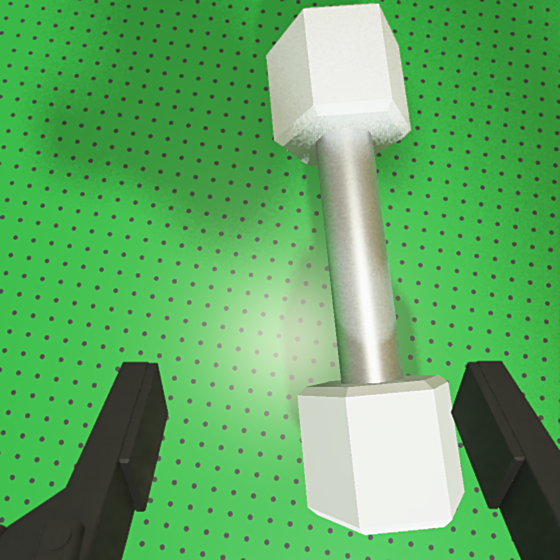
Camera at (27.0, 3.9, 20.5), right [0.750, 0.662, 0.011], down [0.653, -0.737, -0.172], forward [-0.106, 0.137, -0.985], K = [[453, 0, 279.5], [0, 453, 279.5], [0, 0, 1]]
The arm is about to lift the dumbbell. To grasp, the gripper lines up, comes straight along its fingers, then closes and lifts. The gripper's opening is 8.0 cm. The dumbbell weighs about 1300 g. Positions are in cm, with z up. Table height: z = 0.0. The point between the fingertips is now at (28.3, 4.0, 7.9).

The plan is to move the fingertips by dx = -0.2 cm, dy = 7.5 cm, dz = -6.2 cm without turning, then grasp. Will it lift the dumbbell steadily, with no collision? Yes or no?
Yes
